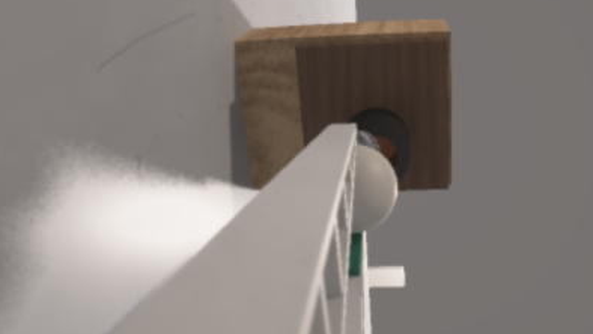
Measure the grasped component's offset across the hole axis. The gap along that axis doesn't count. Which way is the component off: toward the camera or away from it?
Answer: Toward the camera, 2.5 mm.
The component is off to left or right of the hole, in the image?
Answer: Left
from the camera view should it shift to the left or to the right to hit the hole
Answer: to the right
